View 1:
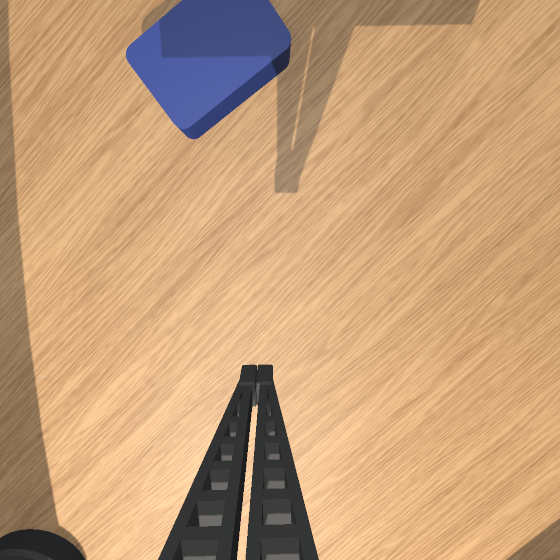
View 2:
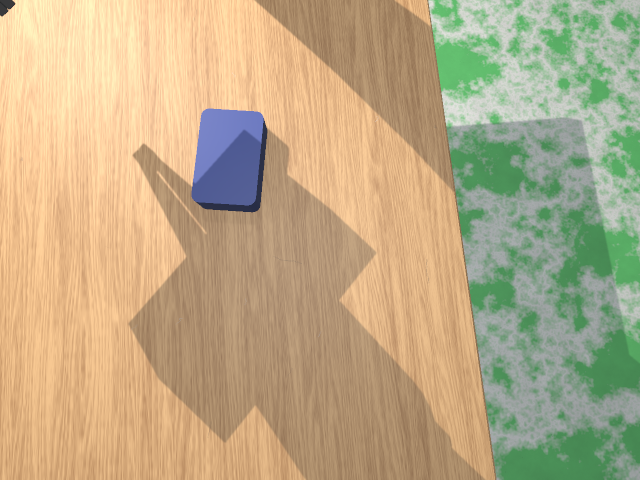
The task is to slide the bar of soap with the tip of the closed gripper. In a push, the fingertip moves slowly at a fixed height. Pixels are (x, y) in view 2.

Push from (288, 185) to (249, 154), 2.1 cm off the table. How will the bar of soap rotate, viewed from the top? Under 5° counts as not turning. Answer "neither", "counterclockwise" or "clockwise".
counterclockwise
